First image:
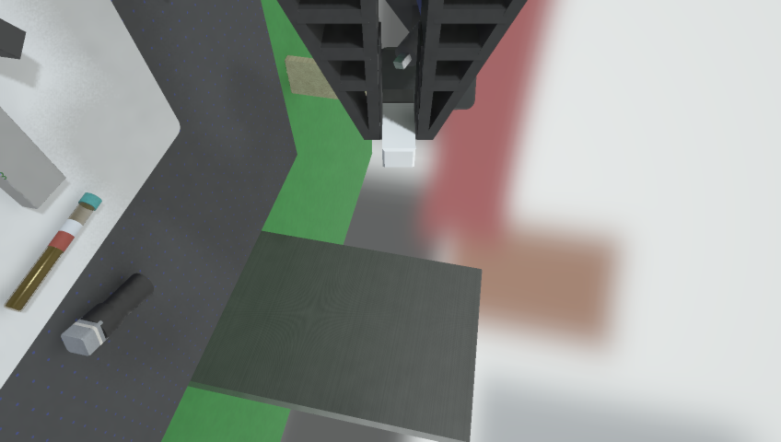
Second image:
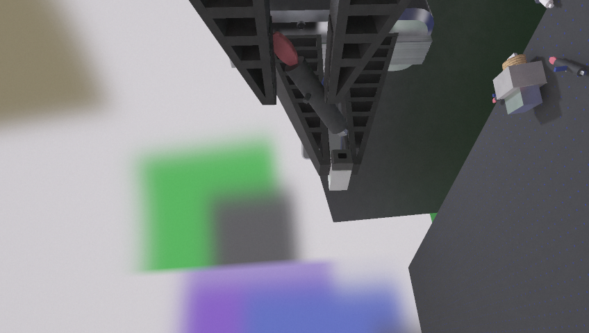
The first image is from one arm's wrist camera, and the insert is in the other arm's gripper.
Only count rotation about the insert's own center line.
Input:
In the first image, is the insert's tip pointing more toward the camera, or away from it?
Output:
Toward
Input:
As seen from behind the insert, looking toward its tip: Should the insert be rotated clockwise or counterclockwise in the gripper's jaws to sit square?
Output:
Counterclockwise
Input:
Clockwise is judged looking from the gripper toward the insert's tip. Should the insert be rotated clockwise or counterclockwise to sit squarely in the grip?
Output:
Counterclockwise
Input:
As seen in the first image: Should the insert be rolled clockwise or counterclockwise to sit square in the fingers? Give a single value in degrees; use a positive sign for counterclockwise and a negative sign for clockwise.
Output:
-23
